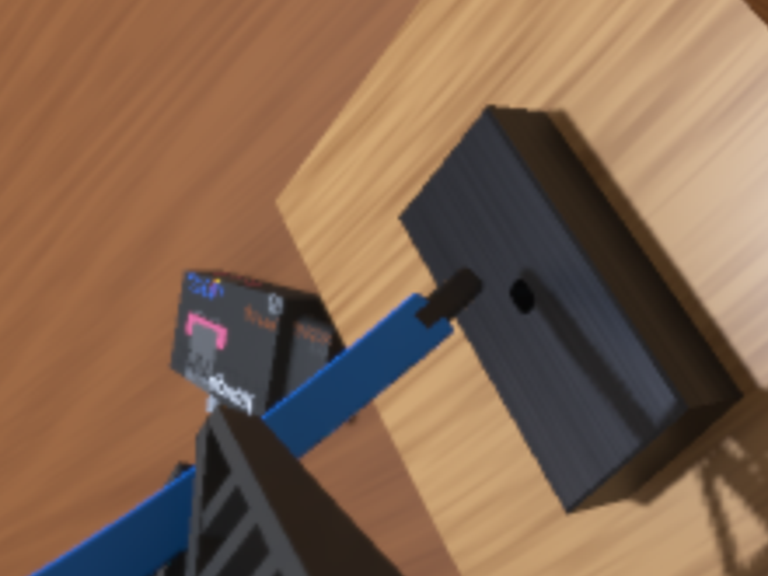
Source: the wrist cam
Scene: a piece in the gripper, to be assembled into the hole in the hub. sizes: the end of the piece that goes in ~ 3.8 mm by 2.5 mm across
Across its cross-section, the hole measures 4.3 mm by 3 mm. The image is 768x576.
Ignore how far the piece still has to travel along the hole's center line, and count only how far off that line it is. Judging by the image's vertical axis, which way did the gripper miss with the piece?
Up
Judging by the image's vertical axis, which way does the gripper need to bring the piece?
Down
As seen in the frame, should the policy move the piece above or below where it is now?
Below
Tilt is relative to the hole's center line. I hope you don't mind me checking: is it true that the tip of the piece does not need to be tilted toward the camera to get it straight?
No
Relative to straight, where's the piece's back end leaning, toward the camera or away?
It's leaning toward the camera.
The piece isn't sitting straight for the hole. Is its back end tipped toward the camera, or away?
Toward
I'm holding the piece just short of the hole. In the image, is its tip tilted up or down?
Up
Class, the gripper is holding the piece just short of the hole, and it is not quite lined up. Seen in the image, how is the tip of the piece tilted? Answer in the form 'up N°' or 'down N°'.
up 25°
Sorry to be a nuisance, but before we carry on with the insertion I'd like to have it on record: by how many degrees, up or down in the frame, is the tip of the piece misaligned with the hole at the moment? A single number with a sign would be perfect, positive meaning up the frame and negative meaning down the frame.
+25°
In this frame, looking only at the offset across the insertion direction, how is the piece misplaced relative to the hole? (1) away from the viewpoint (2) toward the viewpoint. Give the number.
1
